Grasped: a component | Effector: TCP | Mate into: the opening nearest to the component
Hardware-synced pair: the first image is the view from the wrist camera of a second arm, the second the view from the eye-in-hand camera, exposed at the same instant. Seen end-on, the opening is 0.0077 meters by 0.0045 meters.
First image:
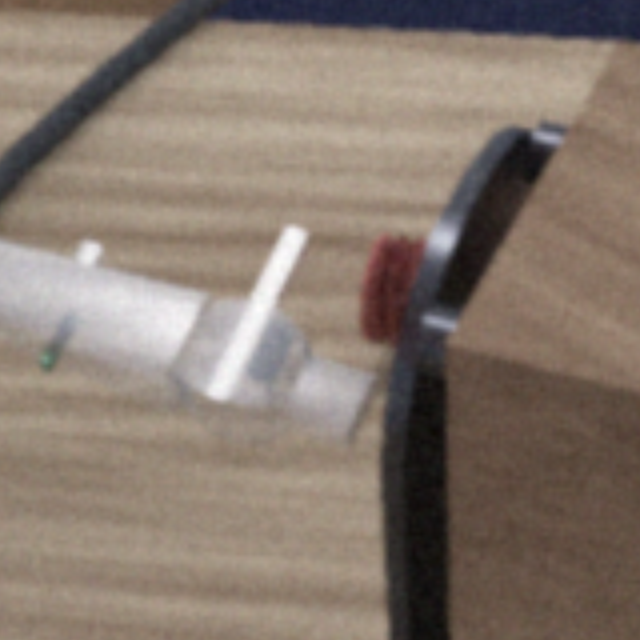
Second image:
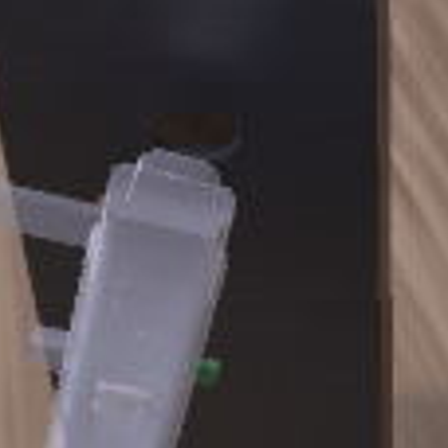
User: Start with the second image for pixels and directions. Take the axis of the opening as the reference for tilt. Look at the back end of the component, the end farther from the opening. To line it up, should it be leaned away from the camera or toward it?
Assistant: Away

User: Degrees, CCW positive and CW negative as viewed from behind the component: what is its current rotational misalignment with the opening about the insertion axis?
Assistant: -17°

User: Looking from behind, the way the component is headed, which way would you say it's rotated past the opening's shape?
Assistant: Clockwise.

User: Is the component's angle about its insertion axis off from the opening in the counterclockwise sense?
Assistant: No.

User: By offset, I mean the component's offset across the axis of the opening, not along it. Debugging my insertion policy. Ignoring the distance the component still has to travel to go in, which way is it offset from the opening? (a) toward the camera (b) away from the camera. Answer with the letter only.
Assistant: a

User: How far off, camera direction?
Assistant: 2 mm too close to the camera.

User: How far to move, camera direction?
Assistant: 2 mm away from the camera.
